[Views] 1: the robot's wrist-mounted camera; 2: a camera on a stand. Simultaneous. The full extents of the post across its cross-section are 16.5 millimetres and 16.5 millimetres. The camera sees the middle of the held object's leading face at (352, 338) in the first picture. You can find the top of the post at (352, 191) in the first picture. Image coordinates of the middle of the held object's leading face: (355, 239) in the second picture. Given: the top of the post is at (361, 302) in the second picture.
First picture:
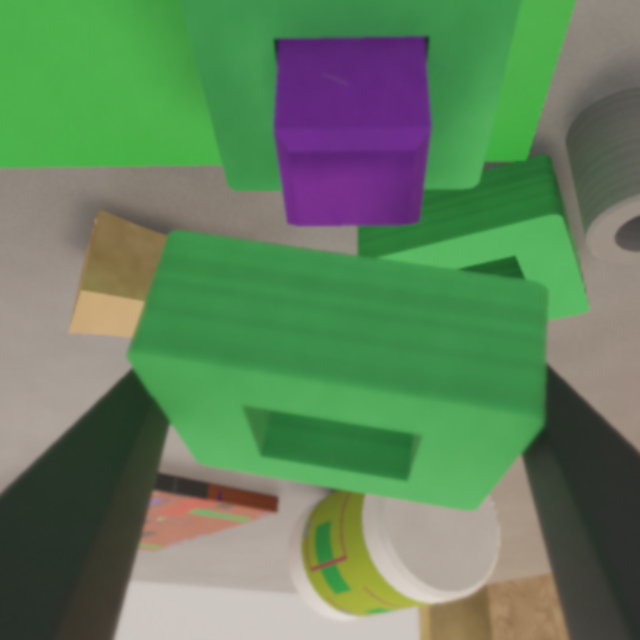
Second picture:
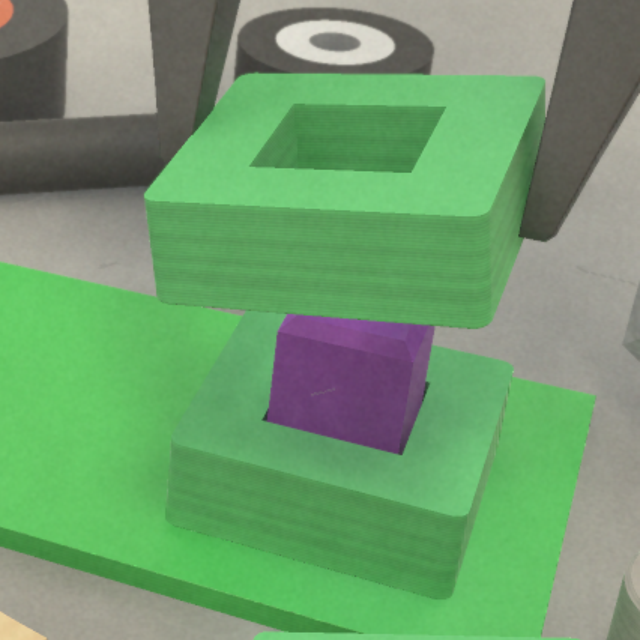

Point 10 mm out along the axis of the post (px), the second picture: (371, 232)
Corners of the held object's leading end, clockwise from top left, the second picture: (250, 167), (547, 178), (489, 331), (152, 304)
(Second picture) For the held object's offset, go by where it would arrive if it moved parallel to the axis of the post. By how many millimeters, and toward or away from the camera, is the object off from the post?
9.4 mm toward the camera.
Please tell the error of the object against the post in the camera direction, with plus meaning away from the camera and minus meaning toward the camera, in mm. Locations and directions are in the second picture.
-9.4 mm
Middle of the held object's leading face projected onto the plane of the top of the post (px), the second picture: (341, 339)
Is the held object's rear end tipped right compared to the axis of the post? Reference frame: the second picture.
No
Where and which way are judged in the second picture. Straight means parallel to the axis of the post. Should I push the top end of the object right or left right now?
Right
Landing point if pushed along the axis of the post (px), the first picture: (351, 239)
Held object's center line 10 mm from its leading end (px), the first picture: (337, 420)
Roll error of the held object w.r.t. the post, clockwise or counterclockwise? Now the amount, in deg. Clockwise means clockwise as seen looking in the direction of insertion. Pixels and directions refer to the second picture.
Clockwise, 1 deg
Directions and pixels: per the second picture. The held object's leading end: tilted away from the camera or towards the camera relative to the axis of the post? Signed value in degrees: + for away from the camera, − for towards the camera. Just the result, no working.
0
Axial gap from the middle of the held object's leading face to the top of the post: 13.8 mm
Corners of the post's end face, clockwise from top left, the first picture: (289, 151), (415, 150), (407, 225), (298, 226)
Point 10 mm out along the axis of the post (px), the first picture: (353, 265)
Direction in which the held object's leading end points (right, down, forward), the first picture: [0.17, -0.87, 0.46]
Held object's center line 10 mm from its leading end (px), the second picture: (350, 161)
